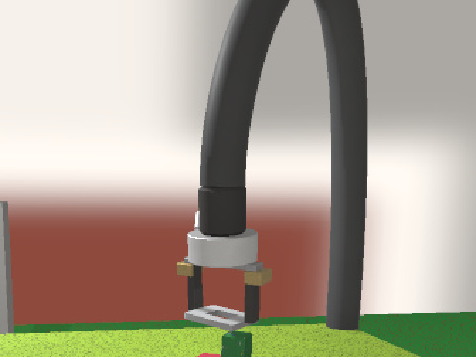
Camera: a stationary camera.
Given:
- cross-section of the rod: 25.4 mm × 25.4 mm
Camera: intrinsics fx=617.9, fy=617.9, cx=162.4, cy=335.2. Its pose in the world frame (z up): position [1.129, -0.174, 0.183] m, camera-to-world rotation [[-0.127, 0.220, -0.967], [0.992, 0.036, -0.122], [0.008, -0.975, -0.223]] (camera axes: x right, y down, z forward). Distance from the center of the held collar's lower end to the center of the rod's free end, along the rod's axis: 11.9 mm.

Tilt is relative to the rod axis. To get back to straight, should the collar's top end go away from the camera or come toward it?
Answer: Away

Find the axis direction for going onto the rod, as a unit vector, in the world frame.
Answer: [0.00, 0.00, -1.00]

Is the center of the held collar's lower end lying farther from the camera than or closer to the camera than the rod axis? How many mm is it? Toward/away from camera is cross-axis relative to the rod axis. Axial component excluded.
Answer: Can't tell exactly from this view: somewhere between 12 mm closer and 16 mm farther. A closer look or another angle would help.

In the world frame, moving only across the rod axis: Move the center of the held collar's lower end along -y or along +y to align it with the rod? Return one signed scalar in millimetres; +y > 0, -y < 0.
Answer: 17

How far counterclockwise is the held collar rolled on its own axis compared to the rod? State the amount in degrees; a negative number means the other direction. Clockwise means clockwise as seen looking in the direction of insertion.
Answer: -10.6

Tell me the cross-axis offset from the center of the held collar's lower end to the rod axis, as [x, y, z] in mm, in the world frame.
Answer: [7.7, 17.2, 0.0]

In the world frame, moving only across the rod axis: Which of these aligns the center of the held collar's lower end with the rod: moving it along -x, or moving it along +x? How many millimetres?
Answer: Unclear from this view: probably between 2 mm -x and 27 mm +x. I'd look again from closer, or from another side.

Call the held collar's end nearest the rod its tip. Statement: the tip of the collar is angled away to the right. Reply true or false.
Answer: false

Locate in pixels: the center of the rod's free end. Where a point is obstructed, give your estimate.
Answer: (237,333)

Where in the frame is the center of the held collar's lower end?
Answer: (221,320)

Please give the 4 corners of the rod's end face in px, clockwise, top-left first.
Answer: (224,334), (231,330), (250,332), (243,336)

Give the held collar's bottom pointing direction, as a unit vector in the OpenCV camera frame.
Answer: [-0.09, 0.95, 0.28]

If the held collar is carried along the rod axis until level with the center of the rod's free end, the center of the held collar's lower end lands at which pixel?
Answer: (221,331)

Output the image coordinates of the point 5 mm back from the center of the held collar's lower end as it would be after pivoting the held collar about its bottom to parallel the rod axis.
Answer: (221,315)
